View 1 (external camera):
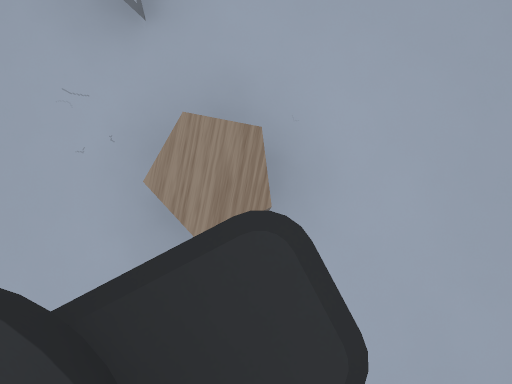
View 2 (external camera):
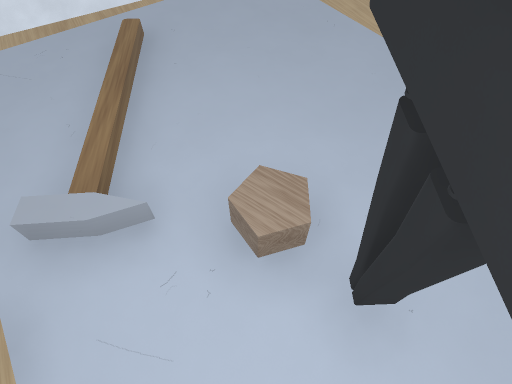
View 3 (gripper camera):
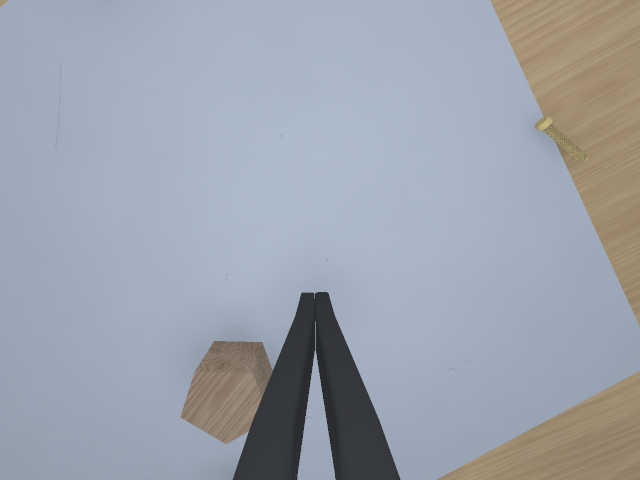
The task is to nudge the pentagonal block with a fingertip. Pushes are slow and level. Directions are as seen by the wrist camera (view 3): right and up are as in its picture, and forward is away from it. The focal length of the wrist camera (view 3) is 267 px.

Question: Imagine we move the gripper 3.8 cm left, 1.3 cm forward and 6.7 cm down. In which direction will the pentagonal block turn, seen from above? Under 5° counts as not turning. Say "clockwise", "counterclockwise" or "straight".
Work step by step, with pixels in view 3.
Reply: The push goes from (314, 309) to (258, 404).
In view 3, it goes mostly down.
The center of mass is at (232, 386).
The push's line passes right of the center of mass.
Pushing down, right of the center of mass, turns it clockwise.
Answer: clockwise
